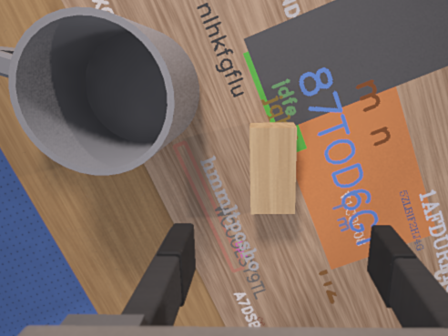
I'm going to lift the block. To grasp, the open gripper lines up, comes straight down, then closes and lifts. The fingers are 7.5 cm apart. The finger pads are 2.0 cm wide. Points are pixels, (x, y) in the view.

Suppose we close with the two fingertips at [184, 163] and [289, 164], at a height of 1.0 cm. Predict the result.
A finger hits the block on the way in.
